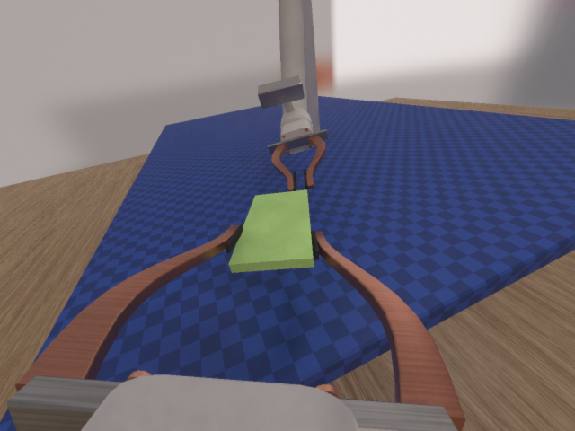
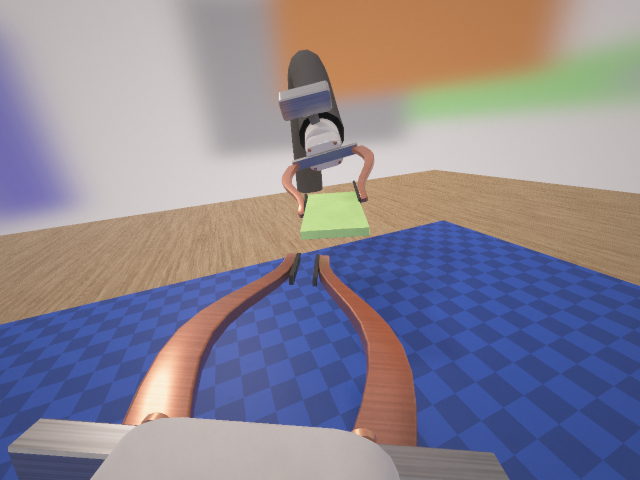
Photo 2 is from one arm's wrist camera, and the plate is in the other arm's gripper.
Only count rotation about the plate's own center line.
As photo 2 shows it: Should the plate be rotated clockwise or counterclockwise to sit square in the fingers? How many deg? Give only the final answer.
Counterclockwise, 11.1°

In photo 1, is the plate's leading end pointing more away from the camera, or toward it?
Away
